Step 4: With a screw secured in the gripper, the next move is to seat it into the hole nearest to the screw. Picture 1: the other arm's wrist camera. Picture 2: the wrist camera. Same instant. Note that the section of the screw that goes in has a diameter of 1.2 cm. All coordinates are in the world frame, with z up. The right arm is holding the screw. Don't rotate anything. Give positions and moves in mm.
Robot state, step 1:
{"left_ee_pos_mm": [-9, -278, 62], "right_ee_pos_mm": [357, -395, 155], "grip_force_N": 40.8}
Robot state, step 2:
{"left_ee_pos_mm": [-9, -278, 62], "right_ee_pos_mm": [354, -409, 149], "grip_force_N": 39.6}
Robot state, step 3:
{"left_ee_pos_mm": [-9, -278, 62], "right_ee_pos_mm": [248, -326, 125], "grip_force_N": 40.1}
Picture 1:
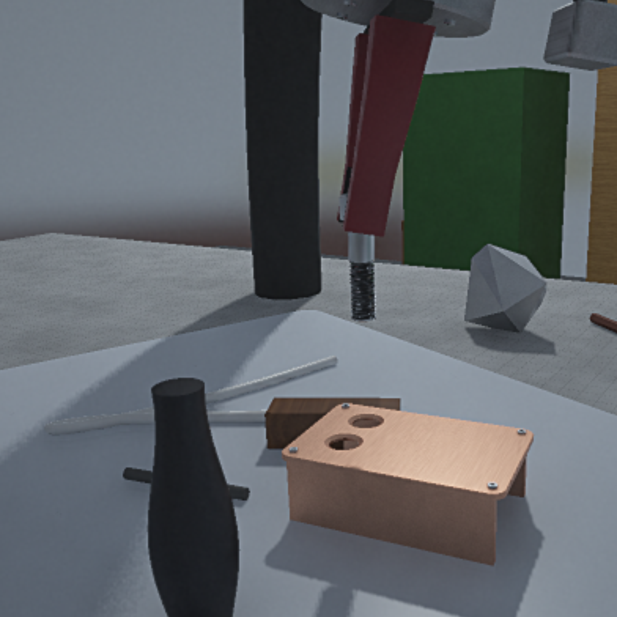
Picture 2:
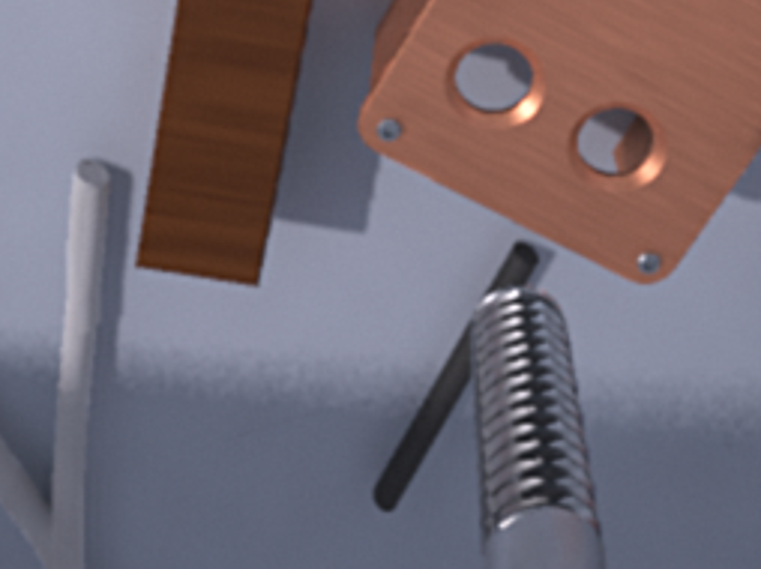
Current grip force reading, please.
40.1 N
